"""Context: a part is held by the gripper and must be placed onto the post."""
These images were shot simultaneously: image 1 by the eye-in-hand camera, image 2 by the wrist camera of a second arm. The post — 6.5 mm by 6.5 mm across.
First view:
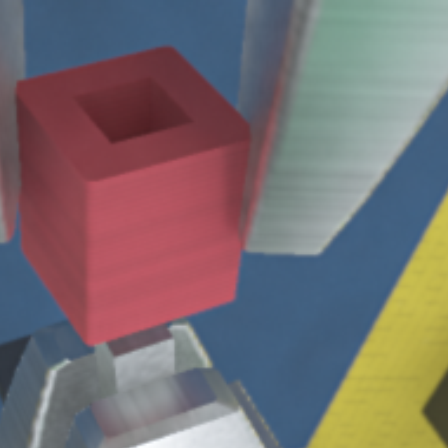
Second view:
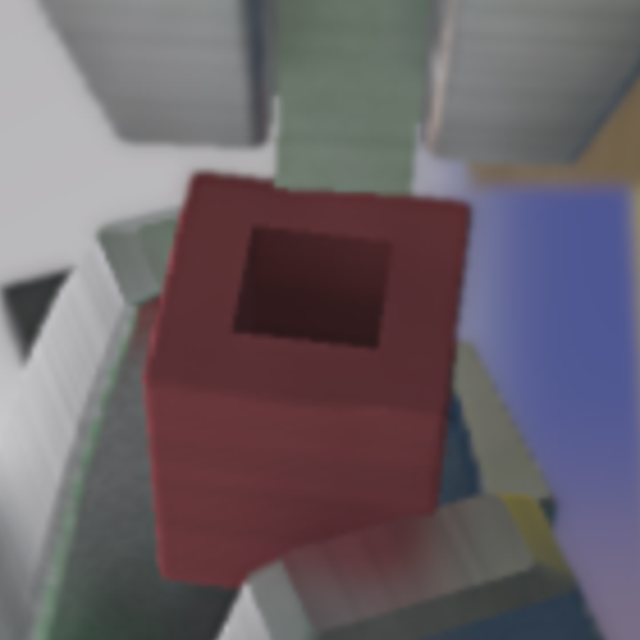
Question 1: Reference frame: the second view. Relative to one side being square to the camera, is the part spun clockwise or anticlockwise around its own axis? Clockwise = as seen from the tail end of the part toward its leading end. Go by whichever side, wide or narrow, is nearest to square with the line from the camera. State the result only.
Anticlockwise
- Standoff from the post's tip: 8.0 mm
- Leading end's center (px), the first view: (126, 275)
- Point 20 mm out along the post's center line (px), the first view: (119, 152)

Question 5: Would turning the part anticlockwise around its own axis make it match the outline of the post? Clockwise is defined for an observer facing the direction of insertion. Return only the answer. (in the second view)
No

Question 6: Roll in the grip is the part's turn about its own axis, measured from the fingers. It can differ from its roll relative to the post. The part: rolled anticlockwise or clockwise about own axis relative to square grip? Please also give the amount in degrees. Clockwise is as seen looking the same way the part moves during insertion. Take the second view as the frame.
Anticlockwise, 28°
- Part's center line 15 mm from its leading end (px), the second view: (309, 471)
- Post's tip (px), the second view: (346, 147)
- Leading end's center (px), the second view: (313, 286)

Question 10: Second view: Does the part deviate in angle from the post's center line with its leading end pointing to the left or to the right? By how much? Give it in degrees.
0°
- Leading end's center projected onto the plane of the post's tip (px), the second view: (318, 155)
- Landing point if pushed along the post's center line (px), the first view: (130, 337)

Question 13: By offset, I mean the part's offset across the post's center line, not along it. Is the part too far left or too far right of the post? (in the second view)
left

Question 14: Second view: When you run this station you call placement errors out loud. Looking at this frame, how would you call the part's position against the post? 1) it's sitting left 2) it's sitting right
1
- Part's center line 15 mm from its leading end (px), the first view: (131, 126)

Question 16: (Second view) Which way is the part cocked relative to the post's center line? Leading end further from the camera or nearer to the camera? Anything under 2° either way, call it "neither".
Nearer

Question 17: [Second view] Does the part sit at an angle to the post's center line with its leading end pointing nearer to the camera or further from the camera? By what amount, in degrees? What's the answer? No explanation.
Nearer, 6°
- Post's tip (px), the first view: (132, 326)
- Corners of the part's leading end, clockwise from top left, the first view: (19, 249), (159, 209), (236, 301), (87, 350)
